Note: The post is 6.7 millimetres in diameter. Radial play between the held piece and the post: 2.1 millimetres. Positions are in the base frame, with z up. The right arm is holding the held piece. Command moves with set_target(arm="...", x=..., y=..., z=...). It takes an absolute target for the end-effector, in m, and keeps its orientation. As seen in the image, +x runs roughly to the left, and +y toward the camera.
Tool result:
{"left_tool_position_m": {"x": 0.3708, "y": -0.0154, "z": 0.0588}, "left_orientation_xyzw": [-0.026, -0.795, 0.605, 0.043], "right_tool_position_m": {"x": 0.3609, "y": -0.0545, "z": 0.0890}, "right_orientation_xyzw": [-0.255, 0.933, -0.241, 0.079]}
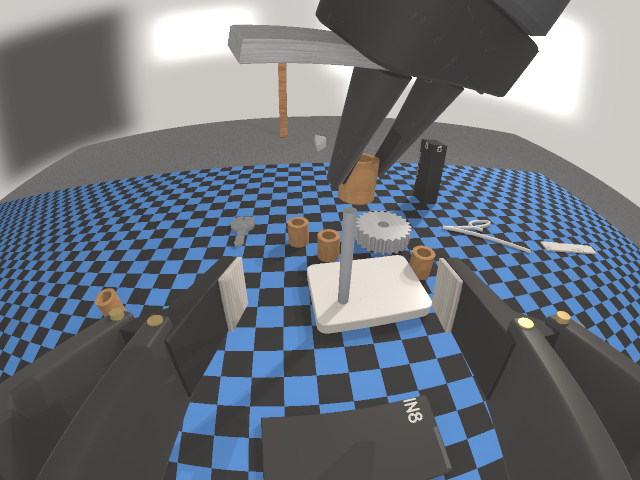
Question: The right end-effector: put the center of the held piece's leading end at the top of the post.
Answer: set_target(arm="right", x=0.3636, y=-0.0528, z=0.0825)

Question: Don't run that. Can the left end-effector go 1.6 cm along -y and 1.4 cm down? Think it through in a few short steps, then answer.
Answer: Now at {"x": 0.3708, "y": -0.0154, "z": 0.0588}
Move by {"x": 0.0000, "y": -0.0160, "z": -0.0140}
x: 0.3708 + 0.0000 = 0.3708
y: -0.0154 - 0.0160 = -0.0314
z: 0.0588 - 0.0140 = 0.0448
So: set_target(arm="left", x=0.3708, y=-0.0314, z=0.0448)
